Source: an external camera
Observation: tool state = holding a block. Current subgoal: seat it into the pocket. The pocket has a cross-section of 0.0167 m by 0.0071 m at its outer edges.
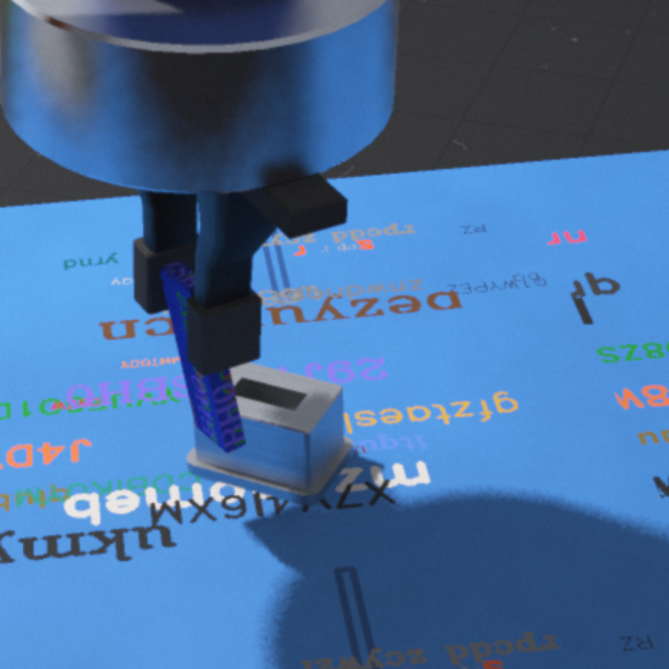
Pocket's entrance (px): [267, 393]
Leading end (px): [221, 437]
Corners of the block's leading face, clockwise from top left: [200, 429], [214, 422], [242, 446], [228, 453]
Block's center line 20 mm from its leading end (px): [203, 358]
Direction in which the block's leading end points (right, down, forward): [0.19, 0.89, 0.41]
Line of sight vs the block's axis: 59 degrees
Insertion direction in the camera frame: [0.04, 0.88, 0.48]
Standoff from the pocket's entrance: 3.4 mm
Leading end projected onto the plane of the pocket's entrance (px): [222, 450]
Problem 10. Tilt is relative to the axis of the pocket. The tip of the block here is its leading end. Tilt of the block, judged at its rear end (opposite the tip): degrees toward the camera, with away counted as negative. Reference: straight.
-5°
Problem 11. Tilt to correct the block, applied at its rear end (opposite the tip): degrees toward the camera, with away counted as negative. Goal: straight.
5°
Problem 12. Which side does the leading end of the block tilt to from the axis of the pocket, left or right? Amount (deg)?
Right, 8 degrees
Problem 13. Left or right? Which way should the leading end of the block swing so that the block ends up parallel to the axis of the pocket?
Left
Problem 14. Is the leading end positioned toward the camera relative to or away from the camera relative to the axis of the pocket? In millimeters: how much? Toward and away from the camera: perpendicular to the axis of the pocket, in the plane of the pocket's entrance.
Toward, 20.3 mm
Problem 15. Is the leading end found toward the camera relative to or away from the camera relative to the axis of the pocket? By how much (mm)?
Toward, 20.3 mm
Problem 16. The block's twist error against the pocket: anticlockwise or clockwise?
The twist error is clockwise.
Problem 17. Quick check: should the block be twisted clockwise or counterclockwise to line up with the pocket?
counterclockwise
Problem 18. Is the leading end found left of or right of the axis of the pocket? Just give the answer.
Left
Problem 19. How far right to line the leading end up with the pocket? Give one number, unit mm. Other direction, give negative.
10.7
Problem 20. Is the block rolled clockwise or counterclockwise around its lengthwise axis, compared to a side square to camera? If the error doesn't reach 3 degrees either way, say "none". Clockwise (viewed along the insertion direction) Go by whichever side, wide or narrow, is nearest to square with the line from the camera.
Counterclockwise
